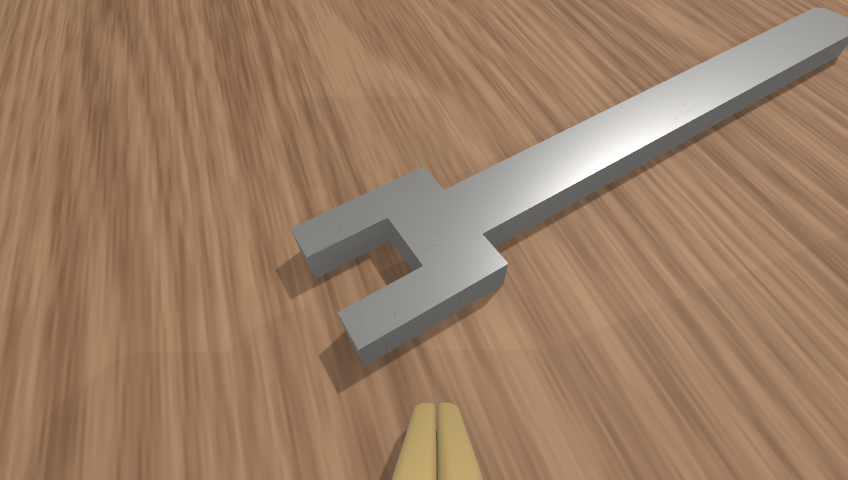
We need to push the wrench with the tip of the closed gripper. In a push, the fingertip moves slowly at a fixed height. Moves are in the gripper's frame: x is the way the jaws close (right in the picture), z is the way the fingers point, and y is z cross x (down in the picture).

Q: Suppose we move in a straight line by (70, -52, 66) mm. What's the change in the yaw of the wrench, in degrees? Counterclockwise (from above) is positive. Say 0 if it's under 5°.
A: 0
